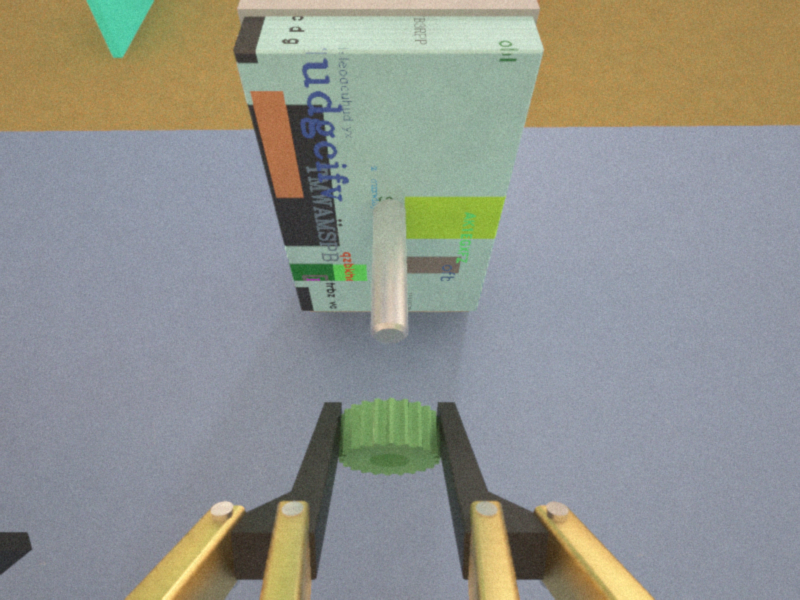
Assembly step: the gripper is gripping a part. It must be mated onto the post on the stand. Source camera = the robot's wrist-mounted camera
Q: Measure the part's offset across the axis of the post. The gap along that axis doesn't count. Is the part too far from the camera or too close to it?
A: Too far from the camera, by 12.1 mm.
